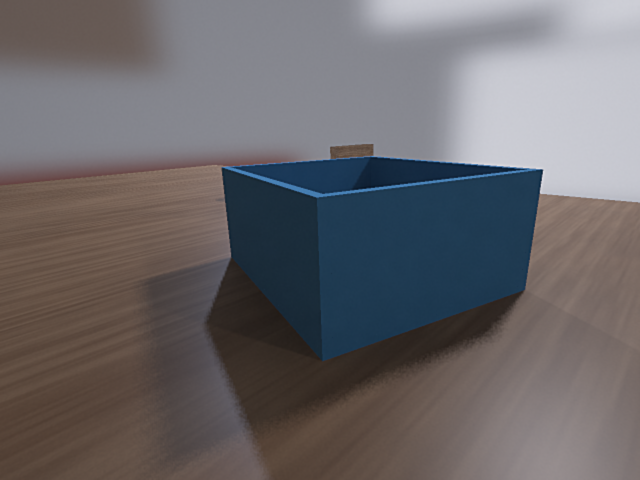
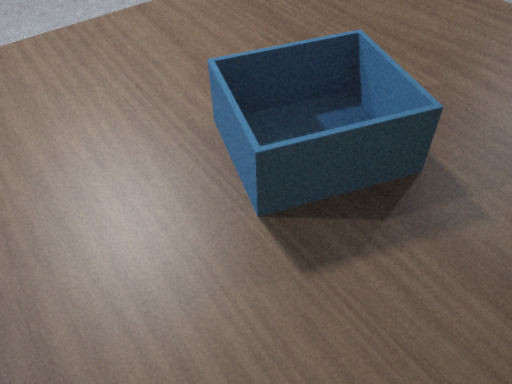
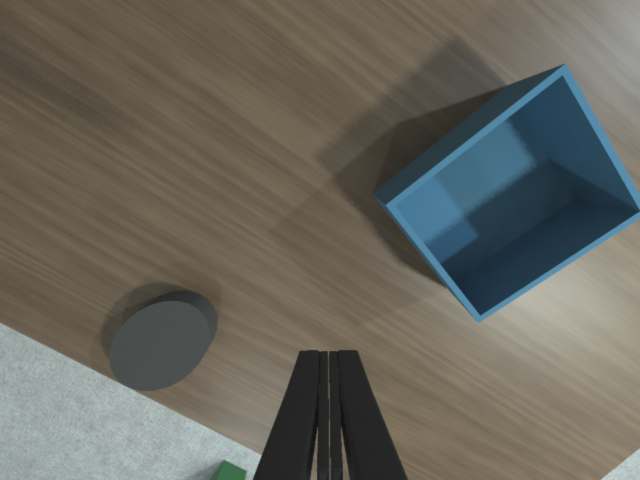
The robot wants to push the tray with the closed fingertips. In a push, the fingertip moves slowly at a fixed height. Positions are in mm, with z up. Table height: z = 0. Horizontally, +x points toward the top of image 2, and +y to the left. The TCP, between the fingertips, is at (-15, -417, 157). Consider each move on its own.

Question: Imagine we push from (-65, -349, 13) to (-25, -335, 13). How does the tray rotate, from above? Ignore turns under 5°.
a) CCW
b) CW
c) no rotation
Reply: a

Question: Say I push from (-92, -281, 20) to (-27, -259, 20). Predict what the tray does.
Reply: It slides, and turns clockwise by about 25° (seen from above).

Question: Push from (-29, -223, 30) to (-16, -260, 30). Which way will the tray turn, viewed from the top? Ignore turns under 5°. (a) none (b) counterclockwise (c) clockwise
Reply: a

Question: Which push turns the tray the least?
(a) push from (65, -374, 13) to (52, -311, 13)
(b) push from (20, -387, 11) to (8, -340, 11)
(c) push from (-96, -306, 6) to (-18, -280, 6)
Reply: (b)

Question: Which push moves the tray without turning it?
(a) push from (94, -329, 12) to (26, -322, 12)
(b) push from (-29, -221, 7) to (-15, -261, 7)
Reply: (b)

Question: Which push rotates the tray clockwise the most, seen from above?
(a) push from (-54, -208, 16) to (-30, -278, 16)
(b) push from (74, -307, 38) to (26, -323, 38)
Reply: (b)

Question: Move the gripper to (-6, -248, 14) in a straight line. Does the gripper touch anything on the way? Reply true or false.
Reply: true

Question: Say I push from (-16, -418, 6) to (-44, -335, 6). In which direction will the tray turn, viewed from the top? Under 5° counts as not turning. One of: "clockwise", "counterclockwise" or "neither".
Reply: clockwise

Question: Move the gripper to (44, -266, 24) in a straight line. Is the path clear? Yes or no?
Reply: No

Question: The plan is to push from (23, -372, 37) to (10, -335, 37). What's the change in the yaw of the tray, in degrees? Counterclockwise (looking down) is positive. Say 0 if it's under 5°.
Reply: 0

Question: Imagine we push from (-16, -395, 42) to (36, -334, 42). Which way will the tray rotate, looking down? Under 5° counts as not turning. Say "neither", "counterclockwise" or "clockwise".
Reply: counterclockwise

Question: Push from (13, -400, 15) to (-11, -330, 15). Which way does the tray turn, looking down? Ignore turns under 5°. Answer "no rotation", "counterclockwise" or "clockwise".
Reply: clockwise
